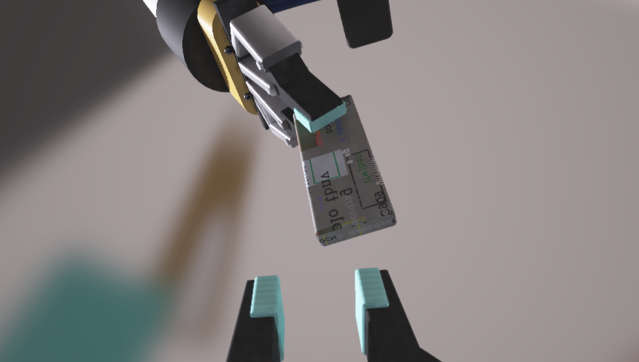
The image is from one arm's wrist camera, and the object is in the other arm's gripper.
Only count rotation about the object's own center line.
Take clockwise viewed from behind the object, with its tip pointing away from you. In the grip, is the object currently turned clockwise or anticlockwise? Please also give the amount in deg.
5° clockwise
